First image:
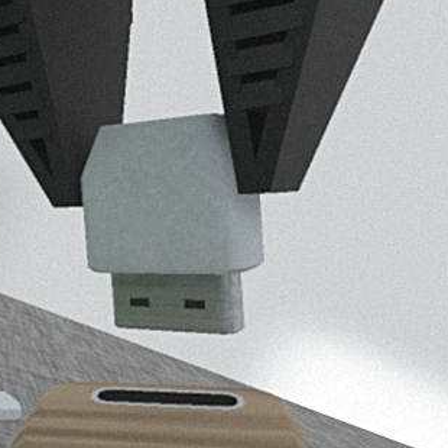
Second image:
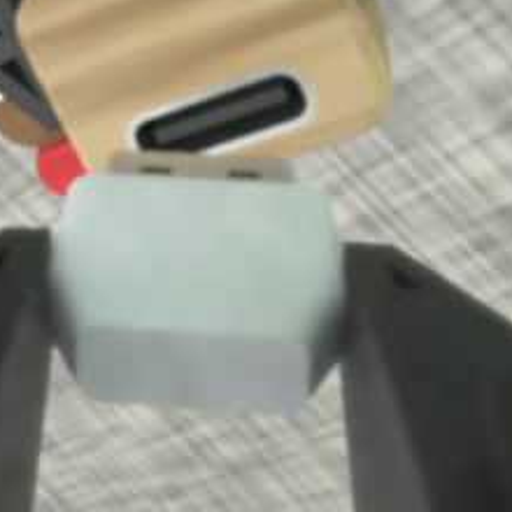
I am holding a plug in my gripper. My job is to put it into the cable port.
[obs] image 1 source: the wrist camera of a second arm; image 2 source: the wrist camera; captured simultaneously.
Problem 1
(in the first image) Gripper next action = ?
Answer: Swing the plug's back end 4 degrees right, pivoting on its leading end. Roll it 26 degrees counterclockwise, as seen from its back end. Shift the plug 1.2 mm left. Then push it straight in.
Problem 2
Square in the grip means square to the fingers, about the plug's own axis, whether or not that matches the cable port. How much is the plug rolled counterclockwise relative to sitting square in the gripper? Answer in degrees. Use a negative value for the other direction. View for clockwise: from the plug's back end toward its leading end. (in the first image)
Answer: 0
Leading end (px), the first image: (177, 327)
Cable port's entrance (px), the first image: (166, 398)
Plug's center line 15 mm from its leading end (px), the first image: (168, 200)
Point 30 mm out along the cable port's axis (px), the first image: (167, 143)
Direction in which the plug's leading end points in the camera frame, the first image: [0.08, 1.00, 0.03]
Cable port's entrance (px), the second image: (219, 120)
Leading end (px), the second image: (200, 176)
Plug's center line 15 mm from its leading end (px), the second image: (195, 283)
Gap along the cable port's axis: 8.4 mm
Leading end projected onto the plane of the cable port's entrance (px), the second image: (209, 127)
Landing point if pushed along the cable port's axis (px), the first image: (176, 397)
